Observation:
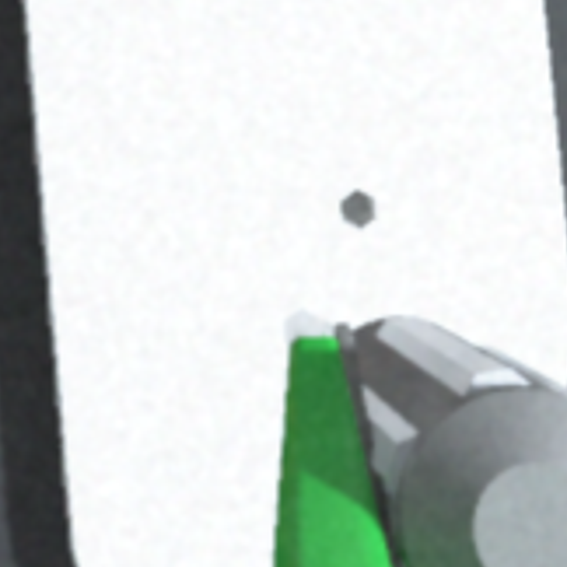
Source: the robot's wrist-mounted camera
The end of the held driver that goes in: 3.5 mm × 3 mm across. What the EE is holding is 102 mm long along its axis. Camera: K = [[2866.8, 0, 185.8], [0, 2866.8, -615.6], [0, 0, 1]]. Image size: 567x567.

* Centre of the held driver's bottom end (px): (303, 330)
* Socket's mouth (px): (358, 209)
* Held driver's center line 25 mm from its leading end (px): (338, 360)
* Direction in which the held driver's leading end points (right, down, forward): [-0.06, 0.24, 0.97]
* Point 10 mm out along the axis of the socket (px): (374, 232)
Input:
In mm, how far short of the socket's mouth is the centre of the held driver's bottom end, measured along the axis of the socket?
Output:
Hard to tell when looking along the axis: probably 10 to 37 mm. A look from the side would help.
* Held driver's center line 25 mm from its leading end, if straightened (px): (347, 415)
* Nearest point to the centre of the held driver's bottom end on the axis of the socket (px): (416, 288)
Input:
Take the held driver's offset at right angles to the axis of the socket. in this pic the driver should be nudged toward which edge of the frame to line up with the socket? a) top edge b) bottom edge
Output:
a
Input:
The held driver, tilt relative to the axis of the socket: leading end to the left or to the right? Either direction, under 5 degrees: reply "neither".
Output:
neither
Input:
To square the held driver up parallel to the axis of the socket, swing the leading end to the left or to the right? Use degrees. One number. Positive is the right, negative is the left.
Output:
-1.3
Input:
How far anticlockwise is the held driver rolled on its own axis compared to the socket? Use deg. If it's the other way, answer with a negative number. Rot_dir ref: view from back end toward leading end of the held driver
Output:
-5.0
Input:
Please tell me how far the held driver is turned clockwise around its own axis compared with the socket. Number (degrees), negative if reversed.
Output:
+5.0
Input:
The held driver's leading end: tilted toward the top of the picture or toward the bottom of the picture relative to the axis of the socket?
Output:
Down
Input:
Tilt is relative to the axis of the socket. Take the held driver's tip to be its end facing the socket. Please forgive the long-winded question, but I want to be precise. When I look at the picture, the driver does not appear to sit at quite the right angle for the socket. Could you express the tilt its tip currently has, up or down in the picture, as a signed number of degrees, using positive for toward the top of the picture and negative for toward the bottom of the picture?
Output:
-8.2°
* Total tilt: 8.3 degrees
